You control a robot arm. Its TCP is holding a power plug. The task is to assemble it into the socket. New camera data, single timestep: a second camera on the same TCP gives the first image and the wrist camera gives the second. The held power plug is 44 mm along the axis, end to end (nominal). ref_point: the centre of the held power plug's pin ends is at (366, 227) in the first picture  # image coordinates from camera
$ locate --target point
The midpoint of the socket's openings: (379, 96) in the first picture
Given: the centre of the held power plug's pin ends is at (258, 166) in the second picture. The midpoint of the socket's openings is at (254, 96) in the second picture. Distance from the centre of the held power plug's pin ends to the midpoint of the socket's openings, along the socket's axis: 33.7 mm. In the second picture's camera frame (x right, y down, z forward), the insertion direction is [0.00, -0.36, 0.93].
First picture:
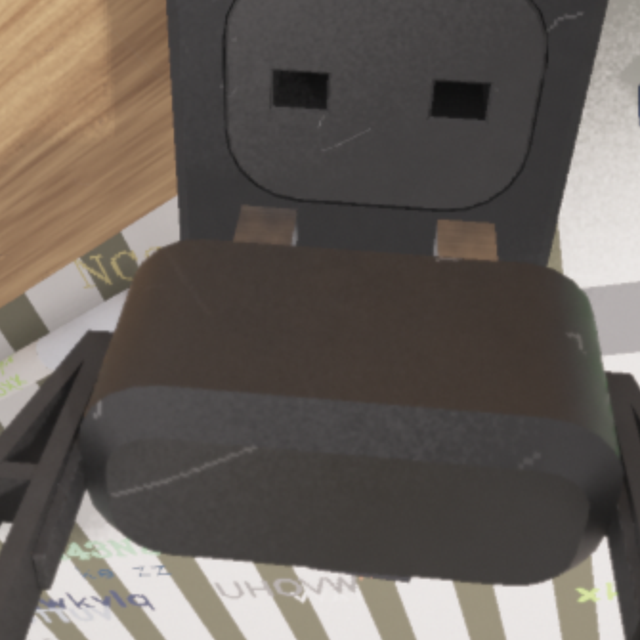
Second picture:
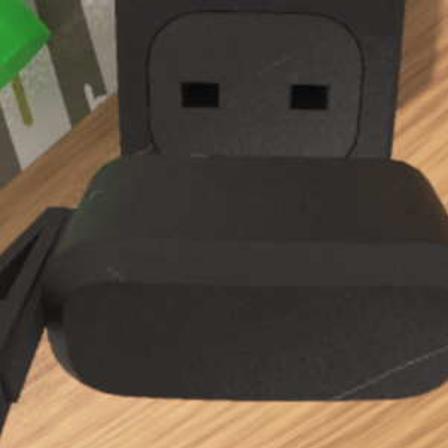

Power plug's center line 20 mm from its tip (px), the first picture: (357, 336)
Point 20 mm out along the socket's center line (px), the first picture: (373, 170)
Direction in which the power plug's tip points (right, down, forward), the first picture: [0.10, -0.69, 0.72]
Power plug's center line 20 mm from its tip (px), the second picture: (260, 229)
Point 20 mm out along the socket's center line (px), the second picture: (255, 132)
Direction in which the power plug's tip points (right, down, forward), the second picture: [0.00, -0.36, 0.93]
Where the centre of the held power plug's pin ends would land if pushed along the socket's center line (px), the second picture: (256, 99)
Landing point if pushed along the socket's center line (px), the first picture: (377, 92)
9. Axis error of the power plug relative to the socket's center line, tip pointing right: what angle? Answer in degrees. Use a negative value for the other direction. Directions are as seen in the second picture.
0
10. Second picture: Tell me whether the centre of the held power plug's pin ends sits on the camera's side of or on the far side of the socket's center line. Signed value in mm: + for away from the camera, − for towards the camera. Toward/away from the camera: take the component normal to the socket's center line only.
0.6
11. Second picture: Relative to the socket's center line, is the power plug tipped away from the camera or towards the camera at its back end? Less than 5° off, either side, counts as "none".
none
